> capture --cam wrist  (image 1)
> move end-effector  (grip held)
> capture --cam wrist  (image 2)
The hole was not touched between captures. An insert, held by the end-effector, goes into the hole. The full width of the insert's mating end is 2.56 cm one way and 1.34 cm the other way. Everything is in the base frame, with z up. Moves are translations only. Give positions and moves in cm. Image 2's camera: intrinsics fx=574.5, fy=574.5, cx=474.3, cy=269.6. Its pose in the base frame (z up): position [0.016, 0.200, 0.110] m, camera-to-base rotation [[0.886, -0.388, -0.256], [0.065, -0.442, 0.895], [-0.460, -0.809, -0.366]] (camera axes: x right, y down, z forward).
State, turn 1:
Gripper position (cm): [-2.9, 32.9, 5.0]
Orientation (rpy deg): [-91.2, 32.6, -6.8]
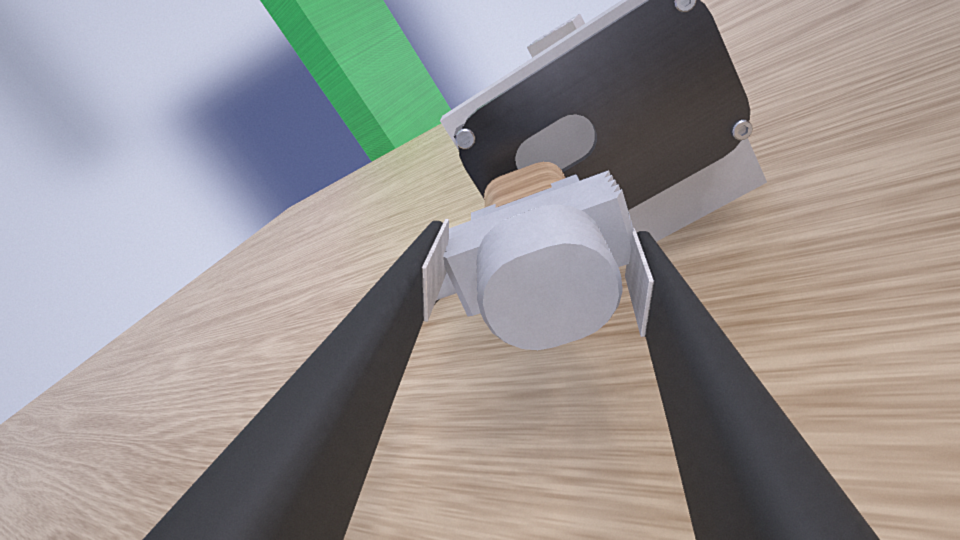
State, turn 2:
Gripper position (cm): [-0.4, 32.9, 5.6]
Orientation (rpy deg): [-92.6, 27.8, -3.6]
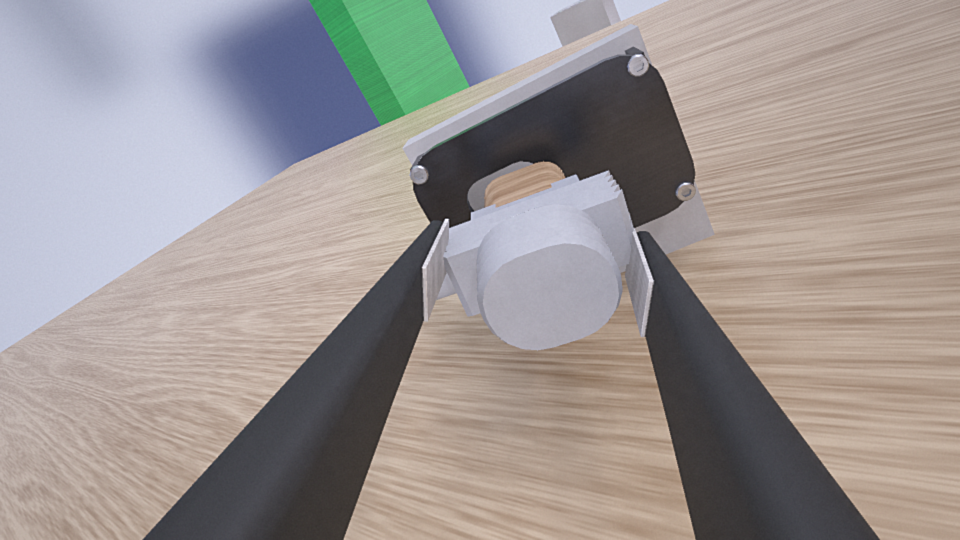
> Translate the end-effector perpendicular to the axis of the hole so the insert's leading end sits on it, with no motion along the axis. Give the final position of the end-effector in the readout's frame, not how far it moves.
[-1.2, 32.9, 5.4]
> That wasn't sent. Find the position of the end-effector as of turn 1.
[-2.9, 32.9, 5.0]
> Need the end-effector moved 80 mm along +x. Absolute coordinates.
[7.6, 32.9, 5.6]
